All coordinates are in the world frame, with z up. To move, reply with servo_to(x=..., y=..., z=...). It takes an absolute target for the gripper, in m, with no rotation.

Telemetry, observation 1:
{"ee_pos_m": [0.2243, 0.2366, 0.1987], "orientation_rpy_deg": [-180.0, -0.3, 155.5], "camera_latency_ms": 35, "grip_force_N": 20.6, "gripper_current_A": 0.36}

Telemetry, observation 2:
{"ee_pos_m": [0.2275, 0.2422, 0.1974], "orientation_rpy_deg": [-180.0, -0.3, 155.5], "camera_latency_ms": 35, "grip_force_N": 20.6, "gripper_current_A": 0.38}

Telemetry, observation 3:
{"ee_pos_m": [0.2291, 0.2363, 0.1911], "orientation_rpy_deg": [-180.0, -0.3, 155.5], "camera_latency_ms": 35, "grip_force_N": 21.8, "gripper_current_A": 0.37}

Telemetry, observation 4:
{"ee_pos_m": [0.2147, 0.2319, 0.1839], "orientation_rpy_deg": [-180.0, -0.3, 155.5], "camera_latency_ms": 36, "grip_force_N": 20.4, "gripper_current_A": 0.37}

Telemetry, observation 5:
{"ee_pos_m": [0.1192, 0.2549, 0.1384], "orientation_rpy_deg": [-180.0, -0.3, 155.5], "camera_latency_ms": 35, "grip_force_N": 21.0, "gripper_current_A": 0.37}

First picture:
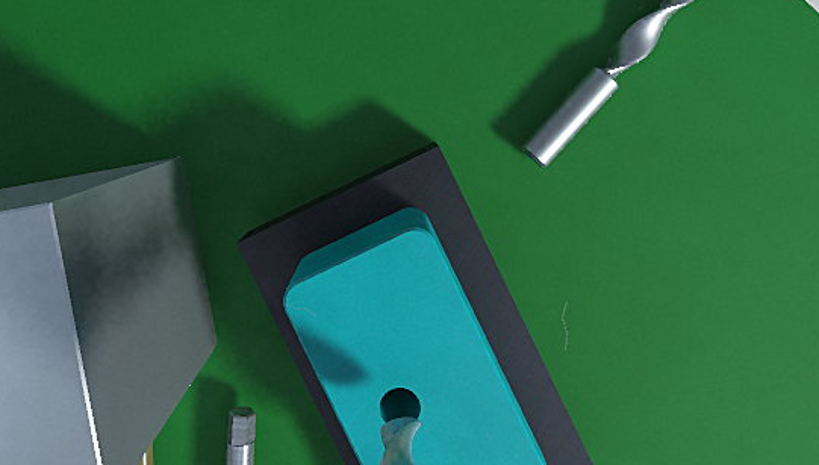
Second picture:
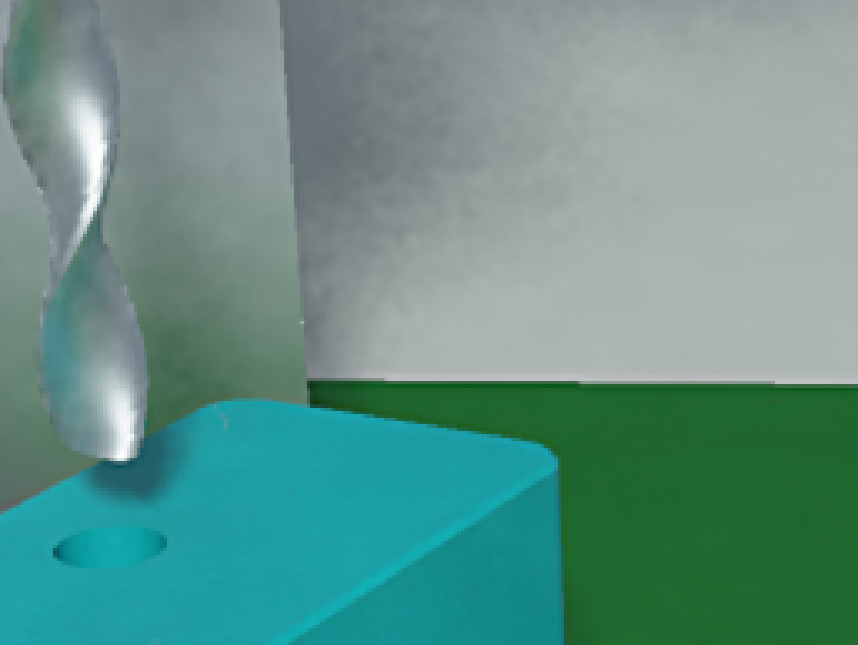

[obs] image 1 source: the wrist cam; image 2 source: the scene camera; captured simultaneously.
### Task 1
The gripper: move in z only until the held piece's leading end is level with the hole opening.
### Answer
servo_to(x=0.1192, y=0.2549, z=0.1274)
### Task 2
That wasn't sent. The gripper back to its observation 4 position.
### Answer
servo_to(x=0.2147, y=0.2319, z=0.1839)
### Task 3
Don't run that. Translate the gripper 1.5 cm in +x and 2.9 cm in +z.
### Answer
servo_to(x=0.1342, y=0.2549, z=0.1674)
